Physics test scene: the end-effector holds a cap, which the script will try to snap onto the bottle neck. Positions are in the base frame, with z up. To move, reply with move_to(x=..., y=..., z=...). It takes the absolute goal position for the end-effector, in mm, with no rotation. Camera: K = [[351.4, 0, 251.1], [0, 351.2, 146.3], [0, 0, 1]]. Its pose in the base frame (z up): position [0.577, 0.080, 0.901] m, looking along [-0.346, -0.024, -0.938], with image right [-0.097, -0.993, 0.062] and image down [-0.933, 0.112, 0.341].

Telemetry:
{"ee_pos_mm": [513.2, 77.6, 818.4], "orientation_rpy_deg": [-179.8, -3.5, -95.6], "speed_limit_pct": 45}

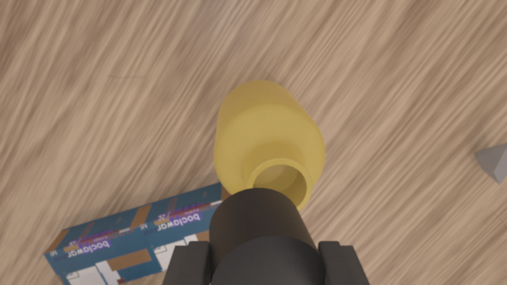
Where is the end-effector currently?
[513.2, 77.6, 818.4]
